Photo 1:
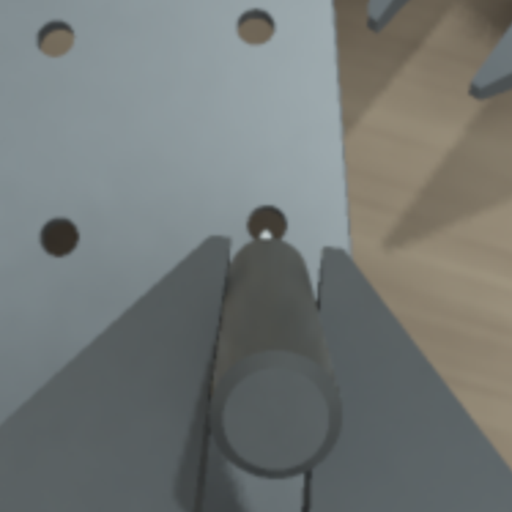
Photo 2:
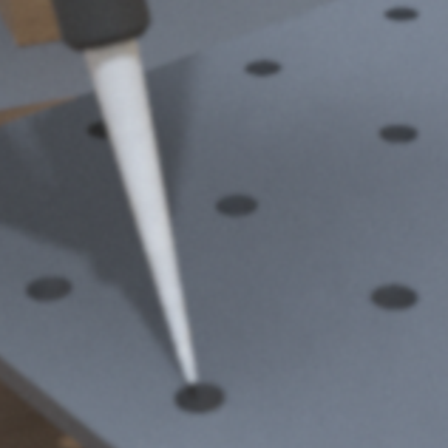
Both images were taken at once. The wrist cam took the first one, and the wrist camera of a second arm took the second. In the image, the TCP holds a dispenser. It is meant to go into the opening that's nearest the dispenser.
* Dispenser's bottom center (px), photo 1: [265, 234]
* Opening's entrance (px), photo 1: [267, 224]
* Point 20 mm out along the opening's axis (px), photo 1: [269, 196]
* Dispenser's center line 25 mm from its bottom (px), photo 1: [267, 261]
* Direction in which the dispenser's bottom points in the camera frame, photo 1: [-0.10, -0.13, 0.99]
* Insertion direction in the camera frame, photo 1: [-0.10, 0.17, 0.98]
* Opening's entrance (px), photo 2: [199, 397]
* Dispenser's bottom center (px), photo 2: [191, 380]
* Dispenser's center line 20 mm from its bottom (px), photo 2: [148, 204]
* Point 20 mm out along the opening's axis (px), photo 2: [188, 239]
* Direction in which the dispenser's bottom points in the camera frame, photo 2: [0.20, 0.86, 0.48]
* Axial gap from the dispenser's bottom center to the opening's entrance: 1.4 mm
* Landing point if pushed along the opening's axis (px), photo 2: [192, 390]
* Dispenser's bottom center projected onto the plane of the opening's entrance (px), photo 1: [265, 236]
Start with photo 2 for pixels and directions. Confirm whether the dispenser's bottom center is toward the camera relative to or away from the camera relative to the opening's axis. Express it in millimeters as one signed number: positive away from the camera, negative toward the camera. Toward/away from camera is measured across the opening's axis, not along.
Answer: 1.5
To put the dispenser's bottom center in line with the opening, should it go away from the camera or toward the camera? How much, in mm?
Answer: 1.5 mm toward
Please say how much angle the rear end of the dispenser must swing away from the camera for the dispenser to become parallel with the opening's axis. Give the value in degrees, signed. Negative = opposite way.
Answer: -15
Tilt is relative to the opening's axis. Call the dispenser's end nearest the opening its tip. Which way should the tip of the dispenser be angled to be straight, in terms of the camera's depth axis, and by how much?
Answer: Away from the camera, 15°
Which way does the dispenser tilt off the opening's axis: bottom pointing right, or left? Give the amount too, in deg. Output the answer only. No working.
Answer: 9° right
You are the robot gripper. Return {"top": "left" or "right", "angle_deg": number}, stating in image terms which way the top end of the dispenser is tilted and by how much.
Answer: {"top": "left", "angle_deg": 9}
